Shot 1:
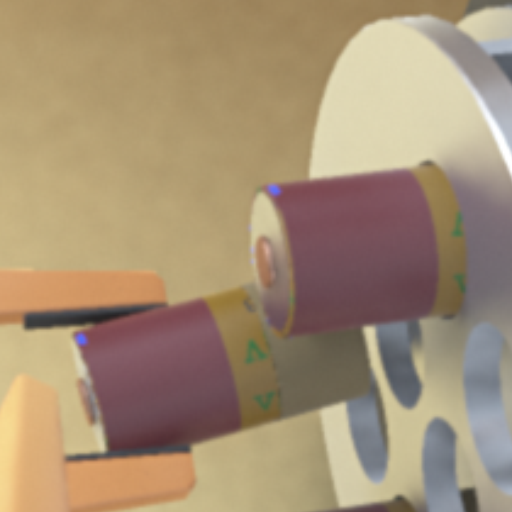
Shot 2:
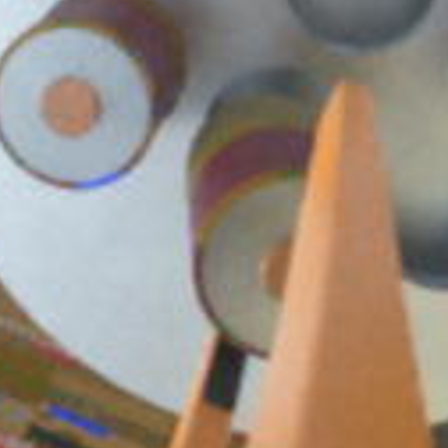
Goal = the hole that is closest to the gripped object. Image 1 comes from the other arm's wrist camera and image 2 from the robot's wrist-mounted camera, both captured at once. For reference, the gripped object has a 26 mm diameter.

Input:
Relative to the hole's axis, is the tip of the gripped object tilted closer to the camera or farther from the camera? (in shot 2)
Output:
Farther

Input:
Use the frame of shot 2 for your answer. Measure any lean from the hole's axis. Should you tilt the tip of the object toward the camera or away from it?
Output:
toward

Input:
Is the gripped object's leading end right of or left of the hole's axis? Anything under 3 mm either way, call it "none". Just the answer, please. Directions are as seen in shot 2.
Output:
none

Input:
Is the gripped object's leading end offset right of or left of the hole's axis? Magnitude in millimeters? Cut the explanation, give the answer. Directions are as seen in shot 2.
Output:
Left, 1.8 mm

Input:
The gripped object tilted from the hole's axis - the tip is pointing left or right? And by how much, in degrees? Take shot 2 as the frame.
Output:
Left, 7°

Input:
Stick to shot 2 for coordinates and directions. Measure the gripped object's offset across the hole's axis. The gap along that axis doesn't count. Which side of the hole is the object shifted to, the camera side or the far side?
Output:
The far side, 2.1 mm.

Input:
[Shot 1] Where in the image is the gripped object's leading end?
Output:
x=346, y=328

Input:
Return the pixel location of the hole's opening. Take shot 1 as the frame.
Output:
x=397, y=336

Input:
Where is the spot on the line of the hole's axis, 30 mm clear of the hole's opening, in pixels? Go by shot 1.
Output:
x=242, y=358

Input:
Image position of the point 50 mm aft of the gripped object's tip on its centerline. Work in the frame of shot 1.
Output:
x=89, y=401

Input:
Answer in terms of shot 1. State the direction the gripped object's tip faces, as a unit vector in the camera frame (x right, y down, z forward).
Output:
[0.96, -0.26, 0.12]

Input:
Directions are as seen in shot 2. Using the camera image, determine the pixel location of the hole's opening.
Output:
x=280, y=144

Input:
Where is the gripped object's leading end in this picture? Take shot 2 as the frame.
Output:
x=264, y=170

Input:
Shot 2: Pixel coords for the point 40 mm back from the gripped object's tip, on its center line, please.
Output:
x=288, y=245

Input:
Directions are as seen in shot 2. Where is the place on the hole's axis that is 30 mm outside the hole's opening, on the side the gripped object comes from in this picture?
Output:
x=271, y=199

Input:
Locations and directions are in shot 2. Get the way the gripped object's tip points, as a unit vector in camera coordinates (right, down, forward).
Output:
[-0.19, -0.10, 0.98]

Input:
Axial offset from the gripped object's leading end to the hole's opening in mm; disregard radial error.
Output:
9.5 mm

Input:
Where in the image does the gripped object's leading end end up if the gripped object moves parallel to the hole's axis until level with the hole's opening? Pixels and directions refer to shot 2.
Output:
x=267, y=154

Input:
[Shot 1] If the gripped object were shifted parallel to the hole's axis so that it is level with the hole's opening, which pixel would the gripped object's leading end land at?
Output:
x=395, y=321

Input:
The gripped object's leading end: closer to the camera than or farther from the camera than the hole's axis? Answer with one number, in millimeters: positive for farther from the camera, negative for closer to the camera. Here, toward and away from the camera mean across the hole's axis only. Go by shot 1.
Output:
+0.2
